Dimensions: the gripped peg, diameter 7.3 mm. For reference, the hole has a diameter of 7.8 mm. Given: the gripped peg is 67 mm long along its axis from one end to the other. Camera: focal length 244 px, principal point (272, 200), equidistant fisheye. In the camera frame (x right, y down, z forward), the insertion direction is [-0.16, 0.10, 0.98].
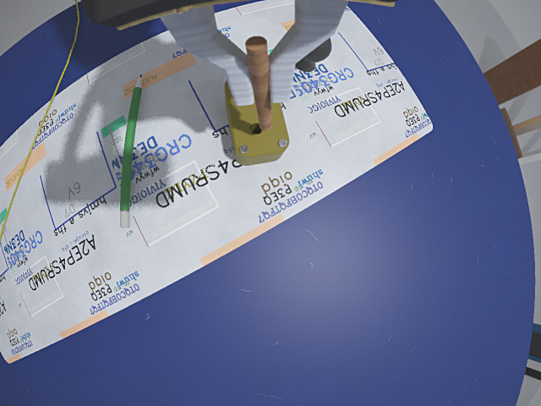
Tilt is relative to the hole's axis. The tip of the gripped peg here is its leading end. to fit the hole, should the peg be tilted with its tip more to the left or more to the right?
left
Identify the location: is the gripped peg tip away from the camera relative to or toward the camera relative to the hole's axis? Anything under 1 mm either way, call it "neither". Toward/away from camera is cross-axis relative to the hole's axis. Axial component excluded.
toward
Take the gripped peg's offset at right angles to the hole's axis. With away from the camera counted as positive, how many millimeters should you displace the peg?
3.8 mm
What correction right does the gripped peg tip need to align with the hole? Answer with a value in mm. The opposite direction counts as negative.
-5.0
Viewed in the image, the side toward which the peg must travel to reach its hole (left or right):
Left
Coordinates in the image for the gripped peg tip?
(265, 125)
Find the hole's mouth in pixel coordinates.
(256, 128)
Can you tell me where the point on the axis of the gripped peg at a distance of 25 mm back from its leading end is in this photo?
(263, 103)
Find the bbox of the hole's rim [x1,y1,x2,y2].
[250, 122, 262, 133]
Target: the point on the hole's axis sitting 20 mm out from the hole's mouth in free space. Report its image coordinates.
(259, 115)
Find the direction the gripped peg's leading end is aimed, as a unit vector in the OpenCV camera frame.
[0.02, 0.13, 0.99]
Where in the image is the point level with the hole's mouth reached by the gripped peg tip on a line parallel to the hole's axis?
(262, 135)
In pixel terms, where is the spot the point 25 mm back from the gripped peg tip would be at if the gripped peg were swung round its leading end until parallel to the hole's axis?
(272, 105)
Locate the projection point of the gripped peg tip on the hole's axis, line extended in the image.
(259, 117)
